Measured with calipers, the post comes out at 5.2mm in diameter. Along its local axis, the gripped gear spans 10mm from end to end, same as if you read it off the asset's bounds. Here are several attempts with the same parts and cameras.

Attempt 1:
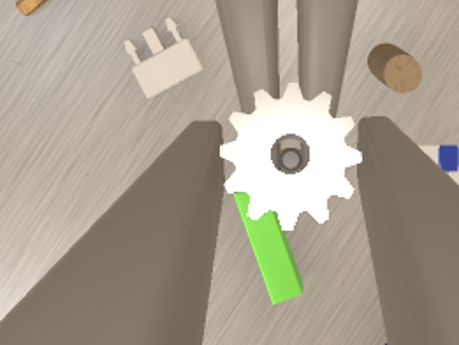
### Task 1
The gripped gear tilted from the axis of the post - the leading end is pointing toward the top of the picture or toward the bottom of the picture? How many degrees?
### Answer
0 degrees
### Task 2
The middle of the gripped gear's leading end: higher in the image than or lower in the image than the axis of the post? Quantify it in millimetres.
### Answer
1 mm lower
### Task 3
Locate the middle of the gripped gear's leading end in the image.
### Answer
(290, 157)
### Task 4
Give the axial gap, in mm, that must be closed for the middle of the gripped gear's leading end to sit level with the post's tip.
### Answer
Unclear when looking along the axis: roughly 22 to 39 mm. A side view would settle it.

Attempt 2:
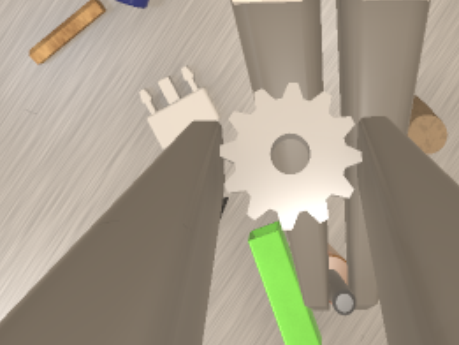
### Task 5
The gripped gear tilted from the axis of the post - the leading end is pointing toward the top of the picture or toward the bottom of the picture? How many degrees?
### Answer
0 degrees
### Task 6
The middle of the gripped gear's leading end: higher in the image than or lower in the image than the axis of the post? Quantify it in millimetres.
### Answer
28 mm higher
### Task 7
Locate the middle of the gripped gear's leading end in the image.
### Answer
(290, 157)
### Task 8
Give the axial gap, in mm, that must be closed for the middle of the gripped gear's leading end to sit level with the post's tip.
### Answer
Unclear when looking along the axis: roughly 24 to 41 mm. A side view would settle it.

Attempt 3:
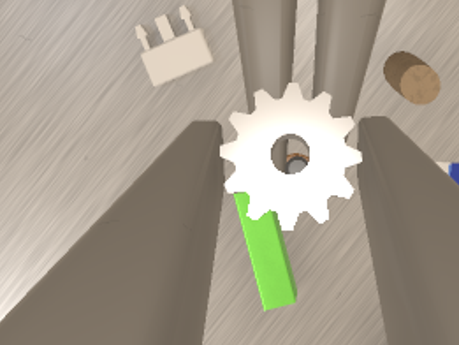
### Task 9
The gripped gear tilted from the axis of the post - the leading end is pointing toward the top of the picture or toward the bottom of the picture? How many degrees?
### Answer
0 degrees
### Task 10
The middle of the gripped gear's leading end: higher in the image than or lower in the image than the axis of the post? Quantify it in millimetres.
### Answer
1 mm higher
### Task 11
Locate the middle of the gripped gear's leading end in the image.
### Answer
(290, 157)
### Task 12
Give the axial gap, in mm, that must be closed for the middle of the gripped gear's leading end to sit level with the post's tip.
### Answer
Unclear when looking along the axis: roughly 8 to 24 mm. A side view would settle it.

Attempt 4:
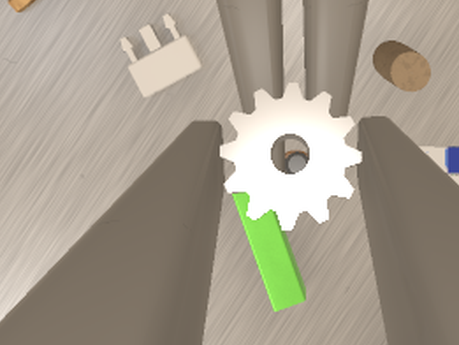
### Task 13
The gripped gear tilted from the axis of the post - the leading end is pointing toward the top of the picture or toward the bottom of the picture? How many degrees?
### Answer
0 degrees
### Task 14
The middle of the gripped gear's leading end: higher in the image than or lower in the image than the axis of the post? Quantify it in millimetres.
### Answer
1 mm higher
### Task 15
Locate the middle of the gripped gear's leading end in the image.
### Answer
(290, 157)
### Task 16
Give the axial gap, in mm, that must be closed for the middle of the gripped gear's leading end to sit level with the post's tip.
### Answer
Unclear when looking along the axis: roughly 7 to 22 mm. A side view would settle it.

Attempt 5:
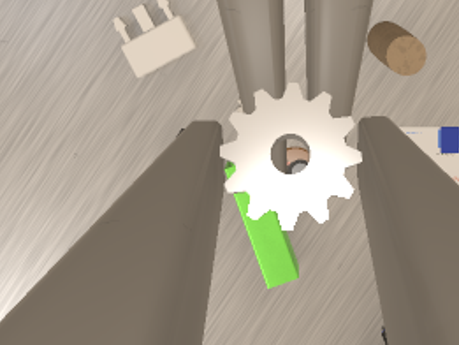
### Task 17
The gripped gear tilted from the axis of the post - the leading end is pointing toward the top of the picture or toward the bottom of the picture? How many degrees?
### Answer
3 degrees down
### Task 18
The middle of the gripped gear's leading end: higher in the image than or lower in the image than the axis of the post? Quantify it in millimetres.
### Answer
3 mm higher
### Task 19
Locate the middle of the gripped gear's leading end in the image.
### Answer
(290, 157)
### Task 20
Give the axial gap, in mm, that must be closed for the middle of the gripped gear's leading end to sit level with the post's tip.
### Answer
Unclear when looking along the axis: roughly 5 to 21 mm. A side view would settle it.

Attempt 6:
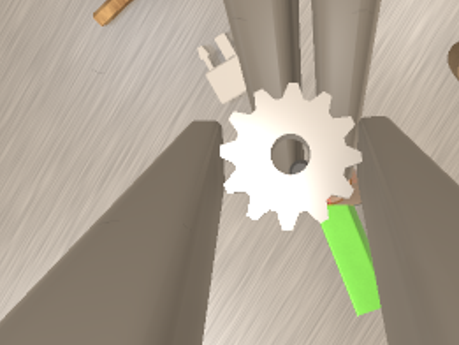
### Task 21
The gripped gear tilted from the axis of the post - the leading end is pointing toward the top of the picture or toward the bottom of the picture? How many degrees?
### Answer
0 degrees
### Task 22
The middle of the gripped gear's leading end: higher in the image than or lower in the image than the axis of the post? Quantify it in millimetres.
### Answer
2 mm higher
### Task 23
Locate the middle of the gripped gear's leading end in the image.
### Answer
(290, 157)
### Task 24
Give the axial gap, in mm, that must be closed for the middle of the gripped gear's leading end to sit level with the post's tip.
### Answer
Unclear when looking along the axis: roughly 9 to 25 mm. A side view would settle it.

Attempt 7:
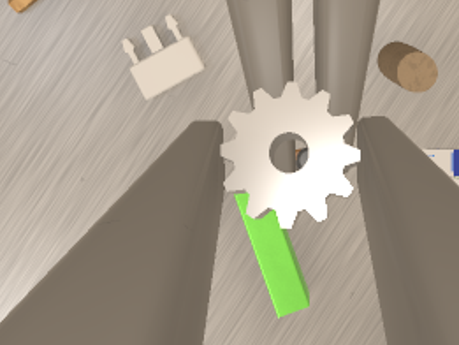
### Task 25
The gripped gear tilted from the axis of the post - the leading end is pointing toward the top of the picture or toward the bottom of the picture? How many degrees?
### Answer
1 degree down
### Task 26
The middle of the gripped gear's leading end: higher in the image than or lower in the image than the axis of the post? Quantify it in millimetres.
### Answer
0 mm
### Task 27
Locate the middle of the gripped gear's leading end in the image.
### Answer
(292, 158)
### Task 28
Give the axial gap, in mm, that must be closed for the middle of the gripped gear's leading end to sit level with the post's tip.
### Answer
Unclear when looking along the axis: roughly 1 to 16 mm. A side view would settle it.

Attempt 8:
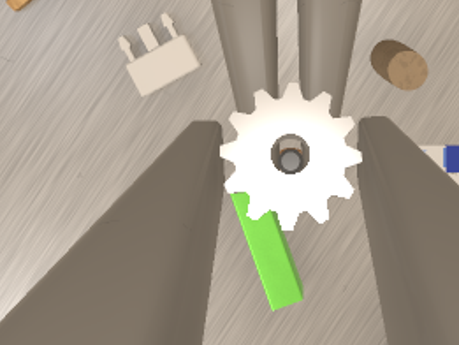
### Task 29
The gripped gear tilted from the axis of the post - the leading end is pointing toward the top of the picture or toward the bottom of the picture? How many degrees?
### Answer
0 degrees
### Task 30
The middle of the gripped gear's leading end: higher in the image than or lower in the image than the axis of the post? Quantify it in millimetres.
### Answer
0 mm
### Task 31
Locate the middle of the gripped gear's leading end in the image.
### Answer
(290, 157)
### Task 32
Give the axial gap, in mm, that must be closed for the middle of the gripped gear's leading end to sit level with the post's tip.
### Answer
Unclear when looking along the axis: roughly 7 to 22 mm. A side view would settle it.
